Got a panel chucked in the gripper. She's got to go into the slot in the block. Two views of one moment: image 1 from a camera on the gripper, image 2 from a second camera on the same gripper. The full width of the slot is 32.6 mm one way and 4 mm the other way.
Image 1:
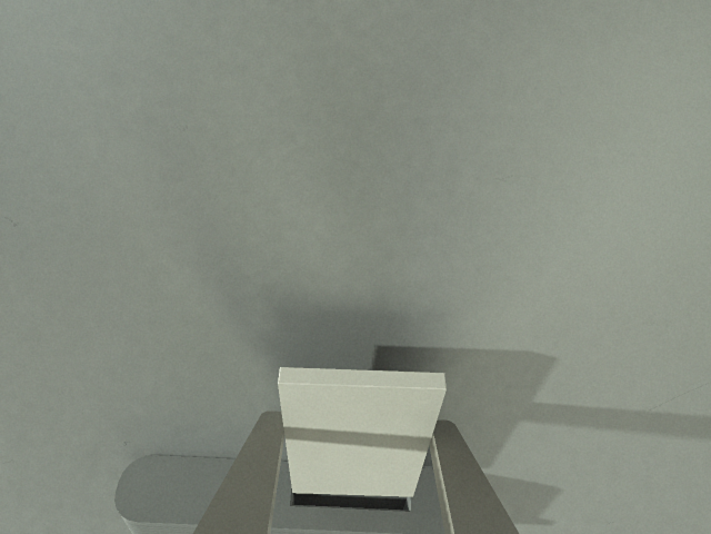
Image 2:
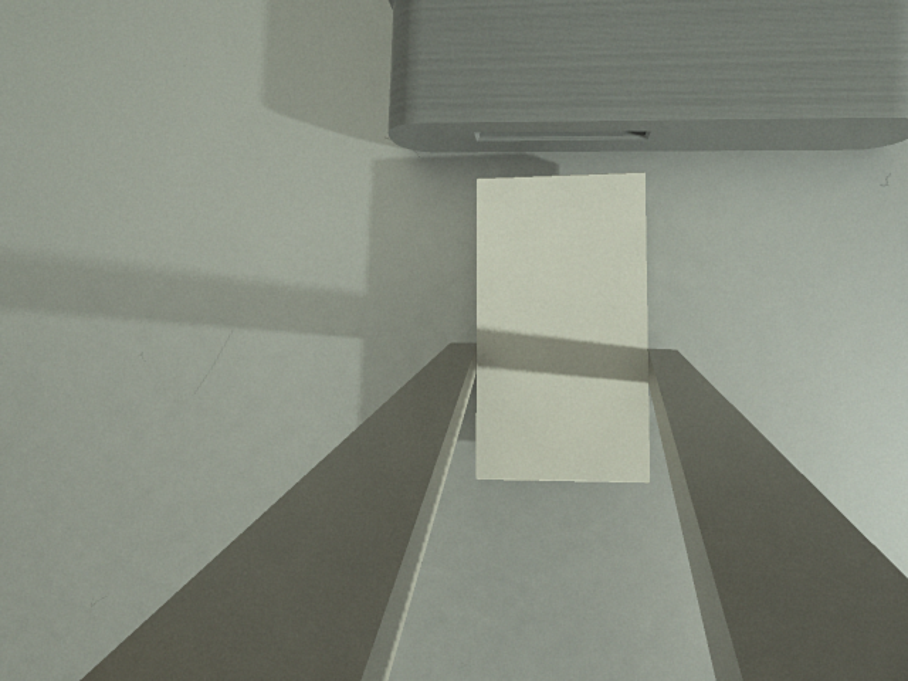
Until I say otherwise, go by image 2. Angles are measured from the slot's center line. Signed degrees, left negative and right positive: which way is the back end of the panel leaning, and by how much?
+2°

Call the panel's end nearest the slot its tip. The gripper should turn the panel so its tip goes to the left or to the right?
So the tip goes to the right.

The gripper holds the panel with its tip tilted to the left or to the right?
The tip is tilted to the left.
